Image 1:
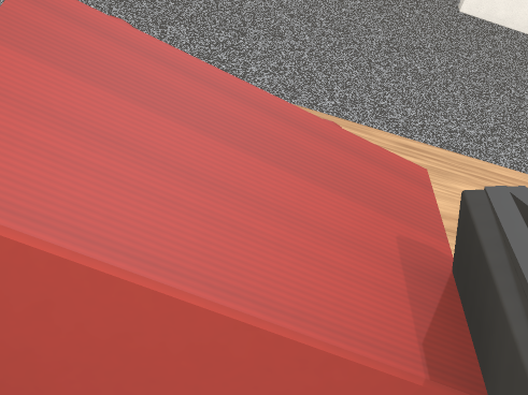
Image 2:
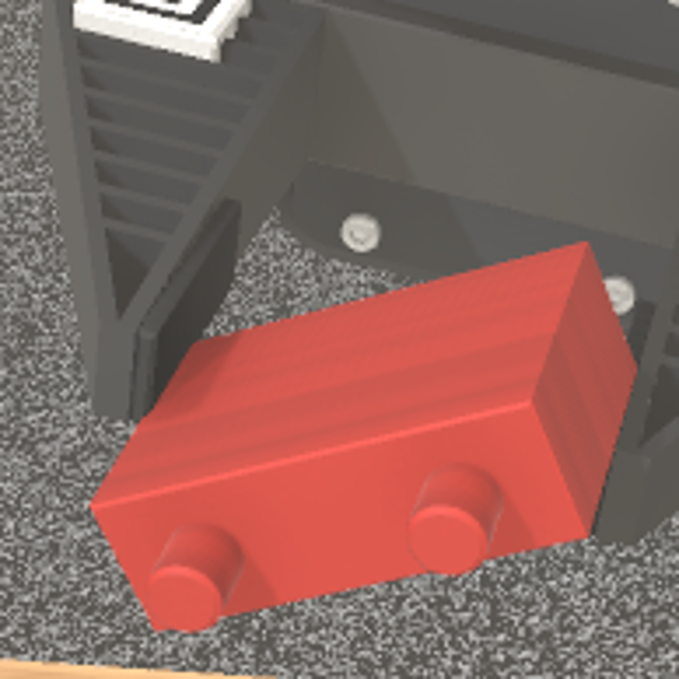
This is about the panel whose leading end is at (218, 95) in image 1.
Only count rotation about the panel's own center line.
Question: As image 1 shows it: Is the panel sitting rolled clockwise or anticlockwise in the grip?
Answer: Clockwise

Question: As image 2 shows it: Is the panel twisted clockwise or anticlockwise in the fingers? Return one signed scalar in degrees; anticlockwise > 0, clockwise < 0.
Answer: 30

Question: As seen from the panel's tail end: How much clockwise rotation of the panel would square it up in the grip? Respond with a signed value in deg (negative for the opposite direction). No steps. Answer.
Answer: -30

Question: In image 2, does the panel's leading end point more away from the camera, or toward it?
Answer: Toward
